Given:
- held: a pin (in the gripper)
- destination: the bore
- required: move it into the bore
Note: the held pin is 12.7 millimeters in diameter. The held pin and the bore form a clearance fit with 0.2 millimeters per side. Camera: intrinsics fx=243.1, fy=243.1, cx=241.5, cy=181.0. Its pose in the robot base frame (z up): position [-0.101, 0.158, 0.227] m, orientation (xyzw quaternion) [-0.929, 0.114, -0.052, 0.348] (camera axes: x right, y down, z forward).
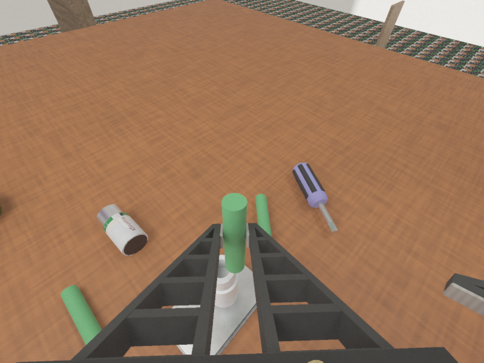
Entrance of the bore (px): [220, 268]
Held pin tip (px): [234, 264]
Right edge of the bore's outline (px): [230, 267]
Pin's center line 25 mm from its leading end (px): [234, 241]
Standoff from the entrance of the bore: 9.2 mm
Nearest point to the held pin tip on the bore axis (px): [220, 262]
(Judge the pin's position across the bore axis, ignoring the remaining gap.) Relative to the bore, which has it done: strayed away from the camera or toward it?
toward
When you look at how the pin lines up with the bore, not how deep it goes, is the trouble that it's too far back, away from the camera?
No
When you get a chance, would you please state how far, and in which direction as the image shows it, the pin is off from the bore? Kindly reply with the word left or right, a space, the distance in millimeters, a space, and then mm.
right 9.5 mm
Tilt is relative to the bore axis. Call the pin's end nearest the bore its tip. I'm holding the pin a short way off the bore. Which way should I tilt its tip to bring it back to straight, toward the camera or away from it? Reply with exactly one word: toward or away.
away
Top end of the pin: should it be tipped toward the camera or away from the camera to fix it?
toward
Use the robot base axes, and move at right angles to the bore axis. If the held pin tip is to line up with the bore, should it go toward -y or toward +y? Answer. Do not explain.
+y
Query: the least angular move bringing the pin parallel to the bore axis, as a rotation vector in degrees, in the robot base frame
[8, -2, 0]
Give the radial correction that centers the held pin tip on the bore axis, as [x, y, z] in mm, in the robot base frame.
[-9.2, 3.2, 0.0]
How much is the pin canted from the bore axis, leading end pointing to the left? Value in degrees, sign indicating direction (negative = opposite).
+1
